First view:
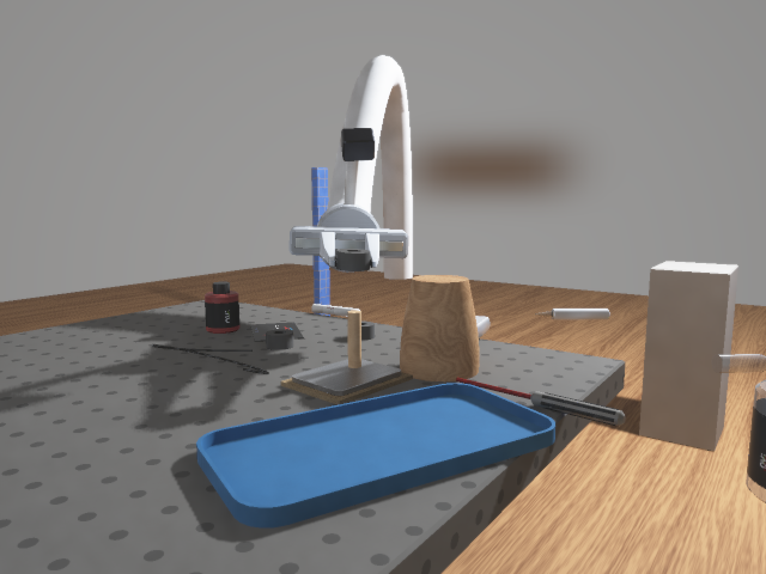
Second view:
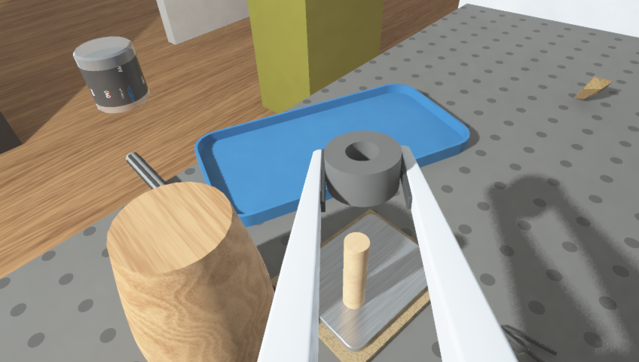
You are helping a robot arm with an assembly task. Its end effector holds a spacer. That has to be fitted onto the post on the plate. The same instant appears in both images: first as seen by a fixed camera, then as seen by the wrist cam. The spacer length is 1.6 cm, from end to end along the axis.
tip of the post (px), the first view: (354, 311)
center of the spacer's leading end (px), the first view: (352, 268)
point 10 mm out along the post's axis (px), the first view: (354, 300)
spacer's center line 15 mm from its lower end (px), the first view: (353, 251)
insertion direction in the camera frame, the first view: [0.00, 0.99, 0.16]
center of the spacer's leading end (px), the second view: (362, 182)
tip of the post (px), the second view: (356, 242)
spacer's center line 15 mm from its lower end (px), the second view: (362, 152)
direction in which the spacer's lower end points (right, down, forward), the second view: [0.09, 0.76, 0.64]
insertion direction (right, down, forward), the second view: [0.04, 0.73, 0.68]
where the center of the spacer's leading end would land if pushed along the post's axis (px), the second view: (358, 243)
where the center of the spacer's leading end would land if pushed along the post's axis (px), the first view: (353, 311)
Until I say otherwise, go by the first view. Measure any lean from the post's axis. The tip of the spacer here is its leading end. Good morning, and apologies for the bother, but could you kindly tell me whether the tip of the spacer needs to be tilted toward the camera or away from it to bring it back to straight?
Toward
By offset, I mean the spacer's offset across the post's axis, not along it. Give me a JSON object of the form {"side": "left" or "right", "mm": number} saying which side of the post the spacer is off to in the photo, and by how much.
{"side": "left", "mm": 0.9}
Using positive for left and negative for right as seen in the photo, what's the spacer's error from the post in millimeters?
+0.9 mm
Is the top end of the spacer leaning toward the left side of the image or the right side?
Right side
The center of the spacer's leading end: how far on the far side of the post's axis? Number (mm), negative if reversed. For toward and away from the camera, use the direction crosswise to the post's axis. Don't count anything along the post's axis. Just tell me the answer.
+0.8
